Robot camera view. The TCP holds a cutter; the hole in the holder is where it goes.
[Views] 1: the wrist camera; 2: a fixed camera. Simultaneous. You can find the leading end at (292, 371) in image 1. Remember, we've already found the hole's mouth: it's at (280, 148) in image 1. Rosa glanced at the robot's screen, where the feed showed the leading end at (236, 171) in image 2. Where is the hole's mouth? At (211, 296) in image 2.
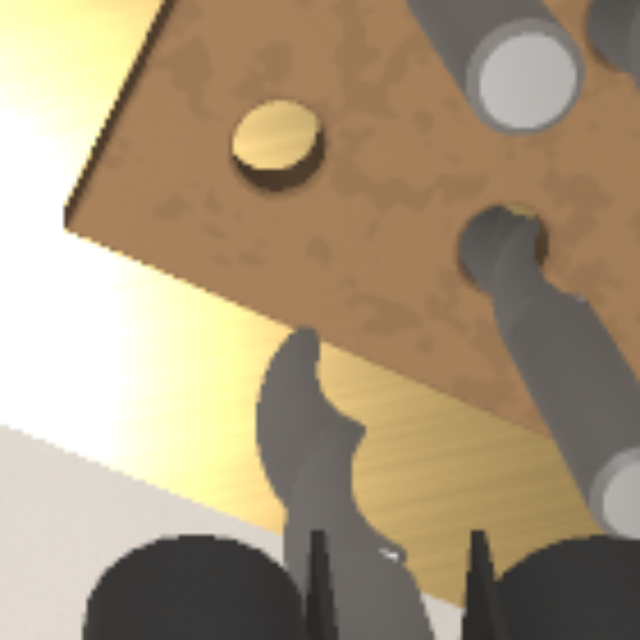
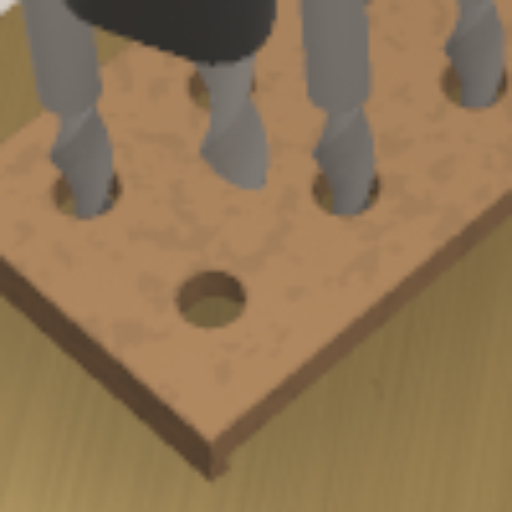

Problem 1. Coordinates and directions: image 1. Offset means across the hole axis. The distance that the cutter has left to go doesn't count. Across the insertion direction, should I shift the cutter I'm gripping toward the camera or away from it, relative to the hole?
I should shift it toward the camera.
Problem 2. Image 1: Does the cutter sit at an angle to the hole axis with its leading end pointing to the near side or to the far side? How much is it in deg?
Far side, 1°
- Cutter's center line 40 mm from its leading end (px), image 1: (363, 626)
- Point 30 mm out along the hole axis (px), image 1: (324, 272)
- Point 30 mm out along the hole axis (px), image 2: (193, 155)
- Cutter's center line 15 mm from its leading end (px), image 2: (225, 94)
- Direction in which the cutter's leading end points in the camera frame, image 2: [0.01, 0.60, 0.80]
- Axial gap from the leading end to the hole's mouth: 33.4 mm
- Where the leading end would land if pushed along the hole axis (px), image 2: (253, 329)
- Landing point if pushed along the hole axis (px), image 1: (248, 221)
